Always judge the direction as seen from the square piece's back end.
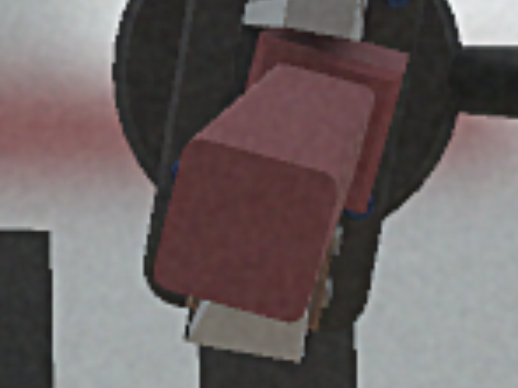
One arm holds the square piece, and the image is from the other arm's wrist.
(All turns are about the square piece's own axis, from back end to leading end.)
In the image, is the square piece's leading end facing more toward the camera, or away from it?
toward

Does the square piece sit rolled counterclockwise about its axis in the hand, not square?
yes

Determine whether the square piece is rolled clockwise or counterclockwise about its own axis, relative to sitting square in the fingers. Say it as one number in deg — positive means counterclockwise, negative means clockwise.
+5
